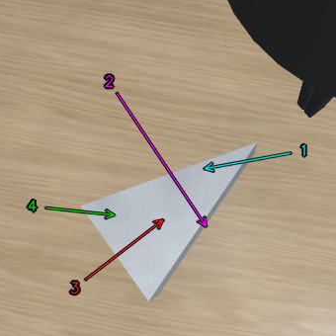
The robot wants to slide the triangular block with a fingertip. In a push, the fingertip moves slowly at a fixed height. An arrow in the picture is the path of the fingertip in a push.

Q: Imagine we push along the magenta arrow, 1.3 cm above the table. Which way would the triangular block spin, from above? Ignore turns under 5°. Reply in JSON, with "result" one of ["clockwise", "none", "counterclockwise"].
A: {"result": "clockwise"}
